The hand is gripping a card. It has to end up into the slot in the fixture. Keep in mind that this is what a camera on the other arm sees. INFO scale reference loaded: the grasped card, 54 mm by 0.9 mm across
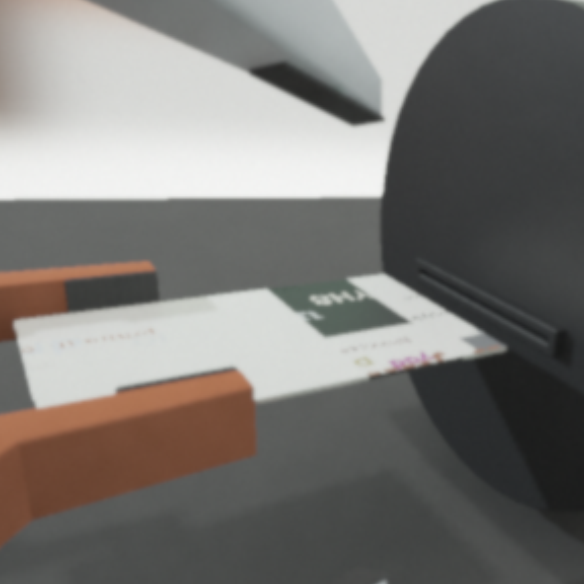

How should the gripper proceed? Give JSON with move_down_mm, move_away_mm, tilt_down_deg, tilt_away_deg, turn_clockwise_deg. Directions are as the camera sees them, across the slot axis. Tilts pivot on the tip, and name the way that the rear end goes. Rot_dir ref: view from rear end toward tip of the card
{"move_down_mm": 0.1, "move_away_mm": -0.1, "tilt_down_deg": 0, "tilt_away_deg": 0, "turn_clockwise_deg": 0}

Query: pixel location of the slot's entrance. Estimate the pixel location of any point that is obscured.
(475, 302)

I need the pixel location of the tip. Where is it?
(438, 307)

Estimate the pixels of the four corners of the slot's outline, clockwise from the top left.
(421, 270), (544, 336), (543, 342), (421, 275)

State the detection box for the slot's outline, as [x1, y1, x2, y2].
[421, 270, 544, 342]

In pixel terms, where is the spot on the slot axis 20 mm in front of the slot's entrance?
(406, 313)

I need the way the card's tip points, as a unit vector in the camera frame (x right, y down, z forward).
[0.82, -0.15, 0.55]

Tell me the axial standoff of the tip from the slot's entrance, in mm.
11.1 mm

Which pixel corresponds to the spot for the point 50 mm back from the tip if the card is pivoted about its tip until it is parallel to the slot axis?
(231, 341)

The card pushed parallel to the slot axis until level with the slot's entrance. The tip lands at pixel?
(475, 301)
